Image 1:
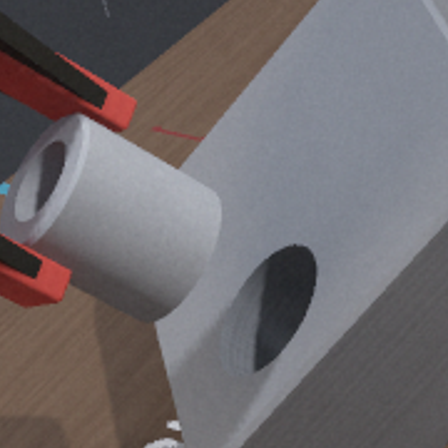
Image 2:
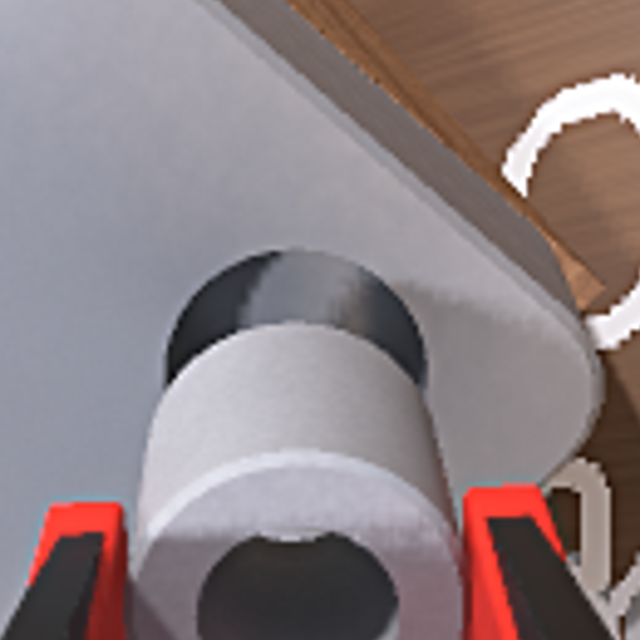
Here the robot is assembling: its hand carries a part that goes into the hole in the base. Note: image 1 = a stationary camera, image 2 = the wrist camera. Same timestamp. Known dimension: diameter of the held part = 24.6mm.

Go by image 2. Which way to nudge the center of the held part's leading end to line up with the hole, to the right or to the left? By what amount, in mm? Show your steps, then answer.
Leading end at (292, 464), hole at (295, 381)
Gap along the axis ≈ 20.1 mm
Pushed straight in, it lands at (296, 379)
Its miss has a component of 1.2 px to the right
Scale that way ≈ 10.5 px/mm
Offset = 1.2 / 10.5 = 0.1 mm
=> 0.1 mm left
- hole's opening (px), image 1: (267, 310)
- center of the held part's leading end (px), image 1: (174, 255)
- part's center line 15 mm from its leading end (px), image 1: (100, 214)
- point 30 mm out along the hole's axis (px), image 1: (126, 225)
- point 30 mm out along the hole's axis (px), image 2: (287, 517)
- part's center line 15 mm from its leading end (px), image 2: (295, 544)
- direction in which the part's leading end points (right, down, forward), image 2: [0.01, -0.53, 0.85]
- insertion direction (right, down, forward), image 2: [0.05, -0.53, 0.85]
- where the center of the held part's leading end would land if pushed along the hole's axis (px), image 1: (267, 310)
